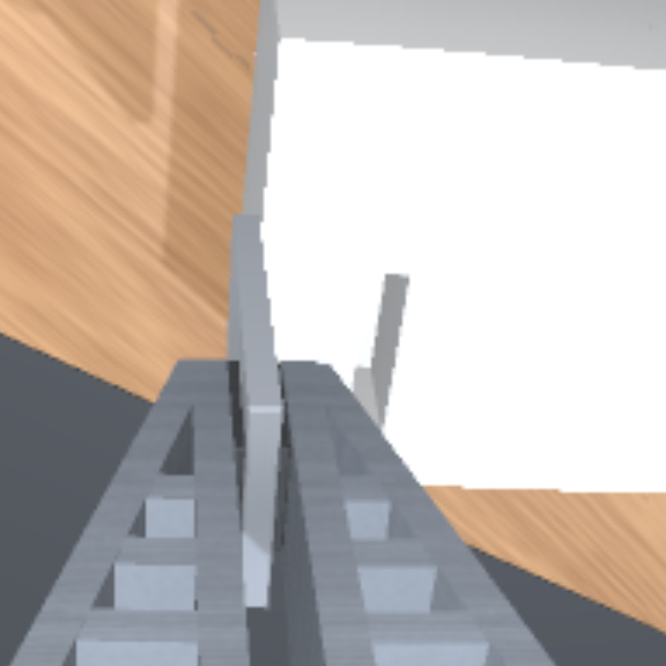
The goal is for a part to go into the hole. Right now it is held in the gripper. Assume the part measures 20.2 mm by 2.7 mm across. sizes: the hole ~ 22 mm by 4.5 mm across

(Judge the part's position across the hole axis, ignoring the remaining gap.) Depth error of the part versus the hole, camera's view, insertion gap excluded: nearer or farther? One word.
nearer

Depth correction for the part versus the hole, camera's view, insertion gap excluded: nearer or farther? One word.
farther

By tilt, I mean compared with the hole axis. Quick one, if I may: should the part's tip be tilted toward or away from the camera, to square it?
Toward

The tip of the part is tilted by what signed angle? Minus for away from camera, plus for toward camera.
-5°

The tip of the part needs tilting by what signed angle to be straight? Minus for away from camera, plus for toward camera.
+5°

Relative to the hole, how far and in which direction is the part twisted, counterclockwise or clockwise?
It's twisted 2° counterclockwise.

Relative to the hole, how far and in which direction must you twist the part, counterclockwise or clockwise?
Twist it 2° clockwise.

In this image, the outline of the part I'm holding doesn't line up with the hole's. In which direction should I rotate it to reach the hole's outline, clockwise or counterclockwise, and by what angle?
Clockwise, 2°.

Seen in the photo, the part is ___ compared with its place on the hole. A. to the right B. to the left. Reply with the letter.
B

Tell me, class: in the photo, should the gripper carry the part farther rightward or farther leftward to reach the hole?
It should carry it farther rightward.

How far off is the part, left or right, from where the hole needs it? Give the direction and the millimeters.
13.6 mm left
